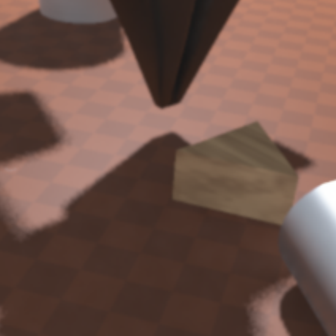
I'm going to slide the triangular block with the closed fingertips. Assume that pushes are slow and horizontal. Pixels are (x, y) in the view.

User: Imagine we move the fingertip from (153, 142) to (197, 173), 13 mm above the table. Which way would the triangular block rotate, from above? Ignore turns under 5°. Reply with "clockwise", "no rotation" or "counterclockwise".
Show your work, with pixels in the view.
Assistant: In the view, it goes mostly right.
The center of mass is at (240, 172). Projected to the push's height, it's at (241, 162).
The push's line passes below the center of mass.
Pushing right, below the center of mass, turns it counterclockwise.
Answer: counterclockwise
